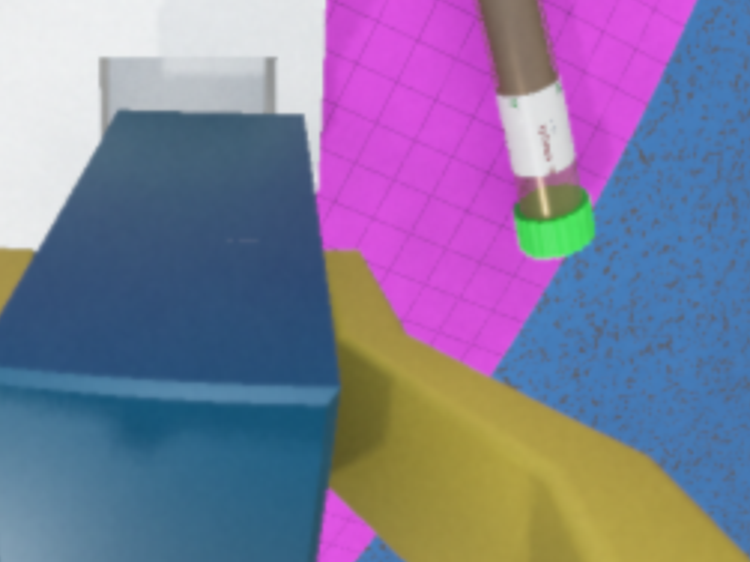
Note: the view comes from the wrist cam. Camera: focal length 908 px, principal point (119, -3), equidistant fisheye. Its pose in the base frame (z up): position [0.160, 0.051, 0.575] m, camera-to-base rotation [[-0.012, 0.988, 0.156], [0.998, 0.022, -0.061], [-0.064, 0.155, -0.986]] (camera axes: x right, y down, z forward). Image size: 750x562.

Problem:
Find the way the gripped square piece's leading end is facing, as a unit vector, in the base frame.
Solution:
[0.00, 0.09, -1.00]

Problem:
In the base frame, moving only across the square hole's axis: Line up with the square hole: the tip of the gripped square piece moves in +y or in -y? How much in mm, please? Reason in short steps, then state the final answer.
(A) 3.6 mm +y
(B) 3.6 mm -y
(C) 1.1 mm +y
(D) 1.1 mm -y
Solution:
Move right ≈ -3.1 mm, along [-0.09, 1.00, 0.00]
Move away from the camera ≈ -5.5 mm, along [1.00, 0.09, 0.00]
y: -3.1 × 1.0 + -5.5 × 0.09 = -3.6 mm
Answer: B

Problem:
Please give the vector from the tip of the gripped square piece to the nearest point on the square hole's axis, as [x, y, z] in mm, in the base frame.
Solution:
[-5.2, -3.5, 0.0]

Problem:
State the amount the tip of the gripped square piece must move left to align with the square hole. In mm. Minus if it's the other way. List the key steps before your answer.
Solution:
Leading end at (209, 197), square hole at (187, 142)
Gap along the axis ≈ 11.5 mm
Pushed straight in, it lands at (207, 172)
Its miss has a component of 18.2 px right
Scale that way ≈ 5.96 px/mm
Offset = 18.2 / 5.96 = 3.1 mm
Answer: 3.1

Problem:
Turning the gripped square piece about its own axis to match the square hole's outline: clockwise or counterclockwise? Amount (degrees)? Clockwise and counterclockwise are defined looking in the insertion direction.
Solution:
0°

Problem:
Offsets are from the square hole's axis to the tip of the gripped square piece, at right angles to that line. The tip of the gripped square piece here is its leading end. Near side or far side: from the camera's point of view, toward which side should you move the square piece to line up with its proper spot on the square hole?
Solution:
Near side

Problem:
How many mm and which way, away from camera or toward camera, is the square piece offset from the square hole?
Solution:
5.5 mm away from the camera.
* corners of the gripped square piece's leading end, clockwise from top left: (125, 114), (297, 118), (289, 274), (126, 268)
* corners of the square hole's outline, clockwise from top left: (98, 57), (277, 57), (271, 222), (101, 222)
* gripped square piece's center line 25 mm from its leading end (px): (197, 266)
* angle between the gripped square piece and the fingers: 8°
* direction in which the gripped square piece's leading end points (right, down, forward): [0.15, -0.15, 0.98]
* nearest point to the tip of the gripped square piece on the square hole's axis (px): (188, 165)
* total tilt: 5°
